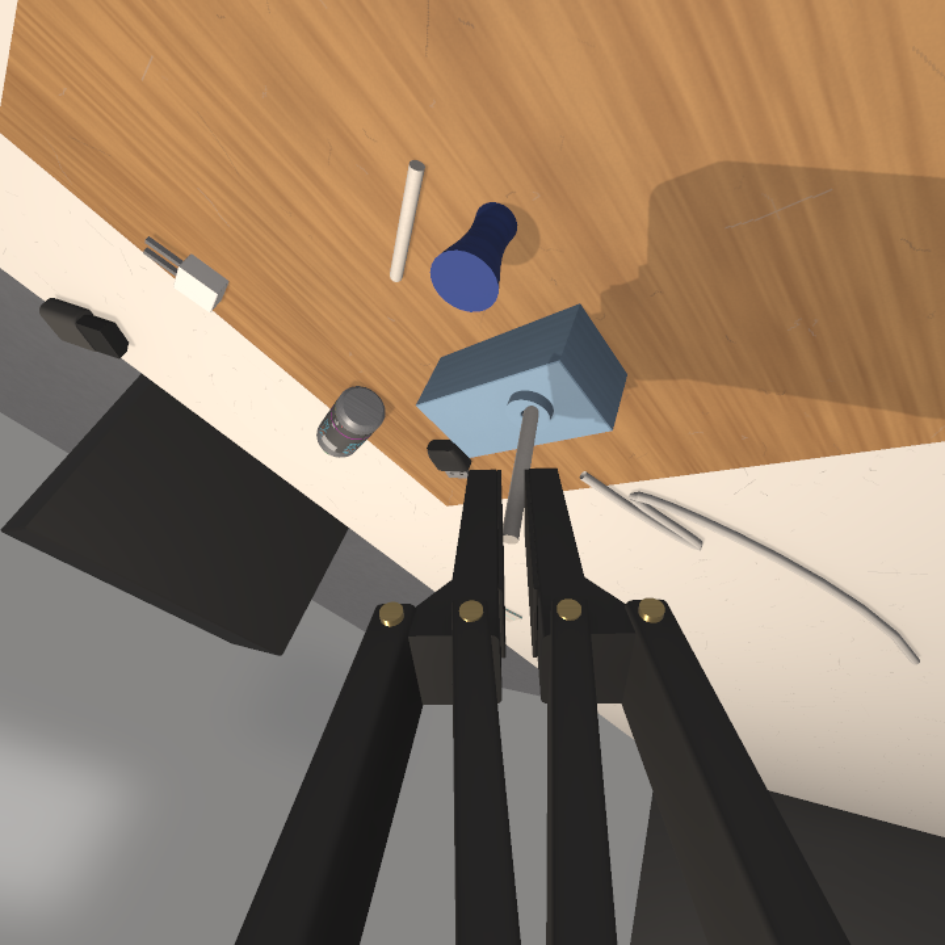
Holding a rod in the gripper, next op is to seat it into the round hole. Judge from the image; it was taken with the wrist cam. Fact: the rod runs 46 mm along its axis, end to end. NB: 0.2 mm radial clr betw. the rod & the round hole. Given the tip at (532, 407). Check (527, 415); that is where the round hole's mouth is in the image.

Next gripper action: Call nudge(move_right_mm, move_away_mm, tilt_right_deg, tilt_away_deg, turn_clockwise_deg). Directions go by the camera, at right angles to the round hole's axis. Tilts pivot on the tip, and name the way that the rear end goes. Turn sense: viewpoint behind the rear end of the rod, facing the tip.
nudge(-0.5, 20.1, -8, 4, 0)
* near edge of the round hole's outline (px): (529, 411)
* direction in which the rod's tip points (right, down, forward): [0.19, -0.80, 0.57]
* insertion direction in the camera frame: [0.33, -0.80, 0.50]
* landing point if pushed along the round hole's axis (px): (542, 380)
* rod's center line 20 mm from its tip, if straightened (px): (513, 459)
